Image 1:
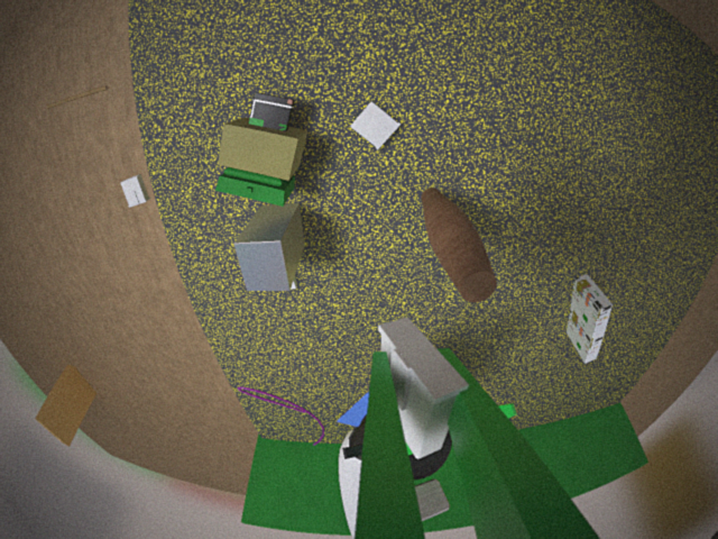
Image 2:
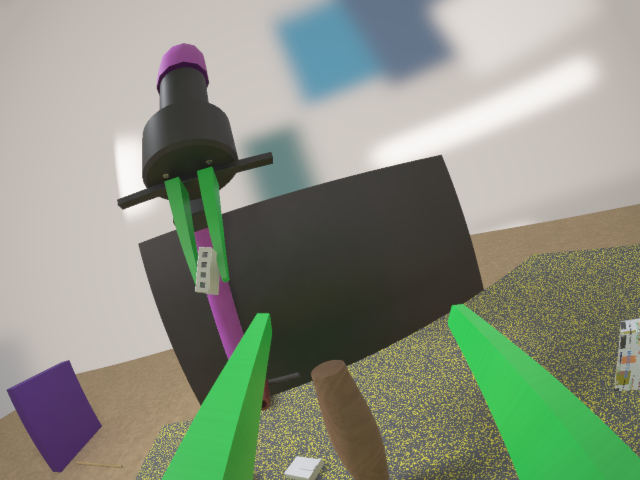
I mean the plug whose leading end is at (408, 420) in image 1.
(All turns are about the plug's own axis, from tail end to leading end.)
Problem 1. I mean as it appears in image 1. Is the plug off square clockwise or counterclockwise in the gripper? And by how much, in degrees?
20° counterclockwise
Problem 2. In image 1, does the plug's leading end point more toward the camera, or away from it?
away
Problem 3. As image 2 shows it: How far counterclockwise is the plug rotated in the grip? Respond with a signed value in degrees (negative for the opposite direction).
-20
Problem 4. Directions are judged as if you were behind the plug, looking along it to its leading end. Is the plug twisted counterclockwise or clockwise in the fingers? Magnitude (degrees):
20° counterclockwise
